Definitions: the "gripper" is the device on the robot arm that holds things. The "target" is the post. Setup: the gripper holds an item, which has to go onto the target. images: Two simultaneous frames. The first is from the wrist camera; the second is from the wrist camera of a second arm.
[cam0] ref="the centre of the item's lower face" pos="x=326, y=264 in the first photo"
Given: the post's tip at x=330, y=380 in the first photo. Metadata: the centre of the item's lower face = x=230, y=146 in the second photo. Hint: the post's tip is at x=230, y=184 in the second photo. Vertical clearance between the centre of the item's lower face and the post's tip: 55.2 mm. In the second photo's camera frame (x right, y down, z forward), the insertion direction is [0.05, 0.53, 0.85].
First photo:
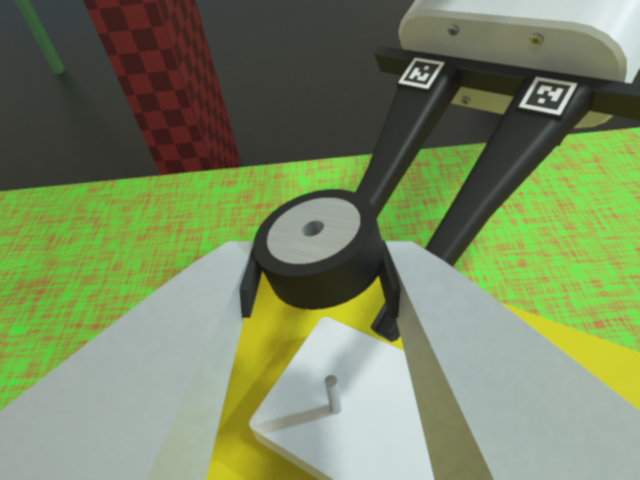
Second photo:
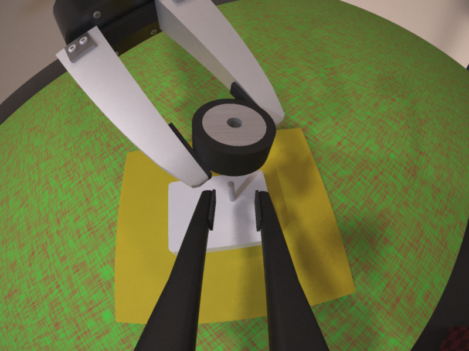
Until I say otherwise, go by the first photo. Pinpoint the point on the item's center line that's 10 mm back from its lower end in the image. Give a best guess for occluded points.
x=317, y=241
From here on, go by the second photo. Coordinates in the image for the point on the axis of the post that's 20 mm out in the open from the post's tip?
x=228, y=168
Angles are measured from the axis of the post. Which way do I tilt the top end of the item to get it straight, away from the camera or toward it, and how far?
Toward the camera, 3 degrees
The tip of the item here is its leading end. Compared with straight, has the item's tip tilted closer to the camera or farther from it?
Closer to the camera.
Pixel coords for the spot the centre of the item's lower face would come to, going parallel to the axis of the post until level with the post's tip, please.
x=235, y=197
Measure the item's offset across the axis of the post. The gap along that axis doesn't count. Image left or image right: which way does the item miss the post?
Image right
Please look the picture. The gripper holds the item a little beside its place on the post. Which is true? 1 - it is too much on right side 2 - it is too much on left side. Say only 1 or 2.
1
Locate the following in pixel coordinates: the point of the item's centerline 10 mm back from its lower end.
x=233, y=131
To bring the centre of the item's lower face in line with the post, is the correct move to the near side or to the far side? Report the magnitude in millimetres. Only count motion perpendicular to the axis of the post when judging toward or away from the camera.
11 mm to the far side
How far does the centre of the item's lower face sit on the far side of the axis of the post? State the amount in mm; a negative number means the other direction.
-11
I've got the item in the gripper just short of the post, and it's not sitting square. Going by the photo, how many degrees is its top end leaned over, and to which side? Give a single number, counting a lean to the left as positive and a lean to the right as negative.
-10°
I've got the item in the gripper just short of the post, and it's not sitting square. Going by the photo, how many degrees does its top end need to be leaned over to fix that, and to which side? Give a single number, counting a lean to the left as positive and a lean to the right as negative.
10°
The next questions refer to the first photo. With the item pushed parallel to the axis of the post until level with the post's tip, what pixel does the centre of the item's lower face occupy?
x=339, y=355
